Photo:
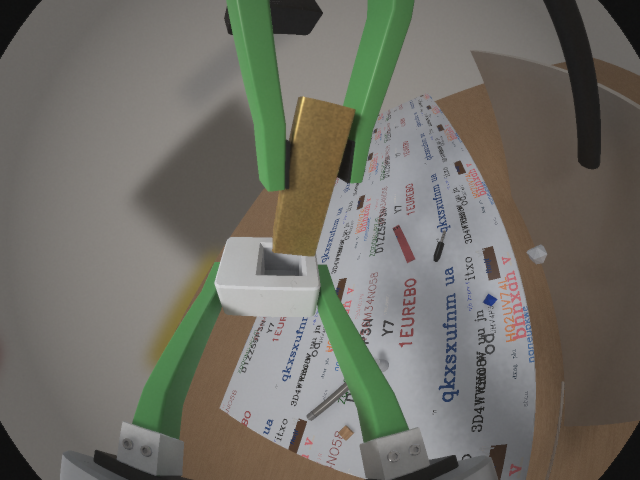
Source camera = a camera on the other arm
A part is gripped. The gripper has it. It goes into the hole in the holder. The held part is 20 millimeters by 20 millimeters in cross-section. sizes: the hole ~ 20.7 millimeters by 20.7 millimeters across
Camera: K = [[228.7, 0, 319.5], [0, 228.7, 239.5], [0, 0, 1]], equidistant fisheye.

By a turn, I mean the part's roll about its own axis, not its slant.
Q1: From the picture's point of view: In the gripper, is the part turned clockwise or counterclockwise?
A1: Clockwise
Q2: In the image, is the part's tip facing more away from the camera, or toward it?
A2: Away
